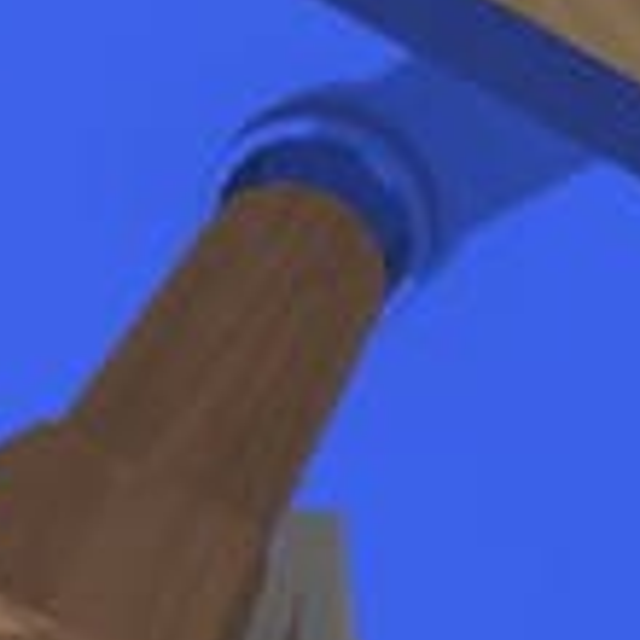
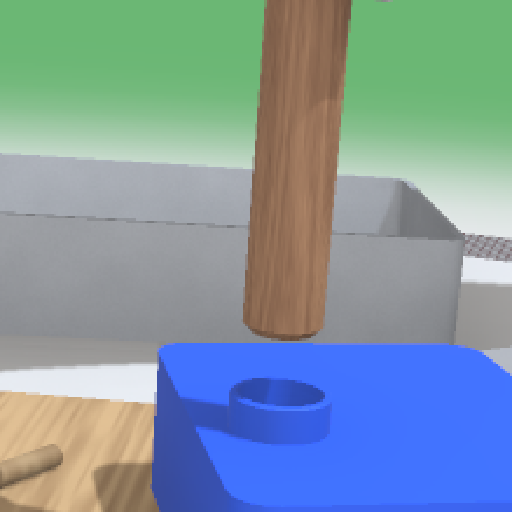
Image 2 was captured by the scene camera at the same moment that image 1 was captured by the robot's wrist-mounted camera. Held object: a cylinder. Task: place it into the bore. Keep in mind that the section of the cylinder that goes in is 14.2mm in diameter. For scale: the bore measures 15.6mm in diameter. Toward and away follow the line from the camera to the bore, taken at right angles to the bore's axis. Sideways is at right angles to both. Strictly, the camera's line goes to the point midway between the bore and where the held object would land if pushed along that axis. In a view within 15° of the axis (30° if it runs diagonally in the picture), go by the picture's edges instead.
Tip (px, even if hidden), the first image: [294, 270]
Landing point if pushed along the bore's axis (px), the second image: [277, 392]
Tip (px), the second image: [282, 331]
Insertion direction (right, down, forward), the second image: [-0.08, 0.96, 0.25]
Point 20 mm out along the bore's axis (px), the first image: [267, 312]

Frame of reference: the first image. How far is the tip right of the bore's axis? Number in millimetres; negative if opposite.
0
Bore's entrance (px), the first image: [313, 233]
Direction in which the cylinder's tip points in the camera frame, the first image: [0.01, -0.42, 0.91]
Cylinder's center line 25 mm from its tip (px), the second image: [293, 190]
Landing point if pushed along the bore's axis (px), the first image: [318, 228]
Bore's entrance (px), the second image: [281, 392]
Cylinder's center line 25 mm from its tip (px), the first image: [227, 381]
